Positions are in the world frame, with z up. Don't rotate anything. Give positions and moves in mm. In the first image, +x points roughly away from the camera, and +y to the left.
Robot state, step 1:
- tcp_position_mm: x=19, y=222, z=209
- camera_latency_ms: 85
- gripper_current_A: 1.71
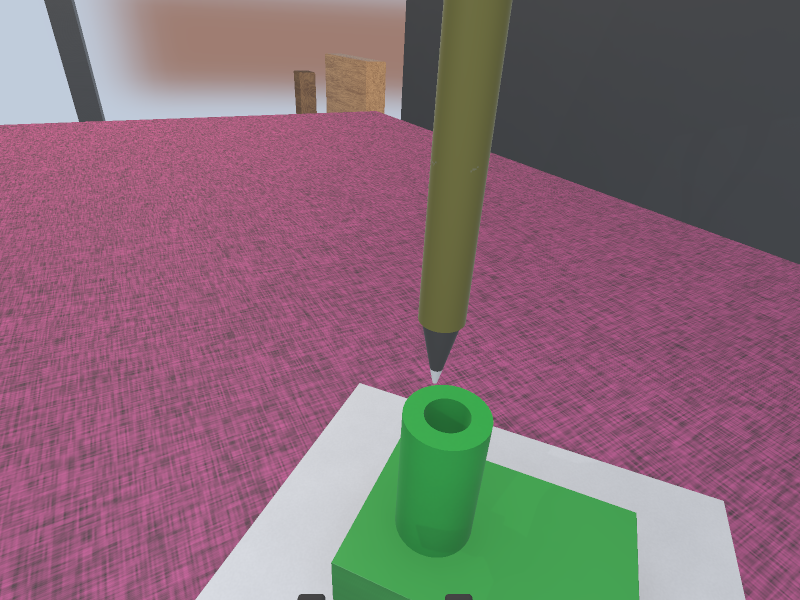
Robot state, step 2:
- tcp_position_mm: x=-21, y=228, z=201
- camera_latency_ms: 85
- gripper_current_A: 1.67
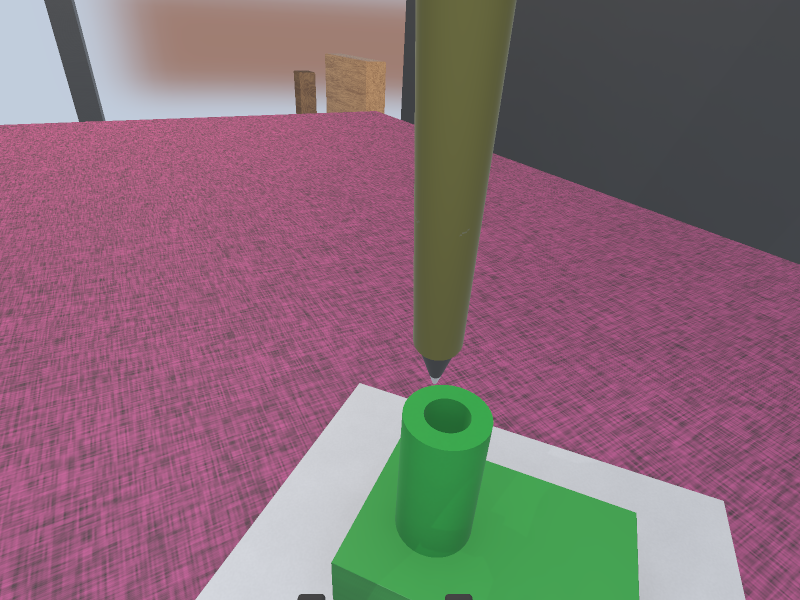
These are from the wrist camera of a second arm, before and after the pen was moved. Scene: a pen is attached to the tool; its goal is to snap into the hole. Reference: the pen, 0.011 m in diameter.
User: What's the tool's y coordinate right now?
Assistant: 228

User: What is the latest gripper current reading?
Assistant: 1.67 A

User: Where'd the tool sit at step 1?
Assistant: x=19, y=222, z=209
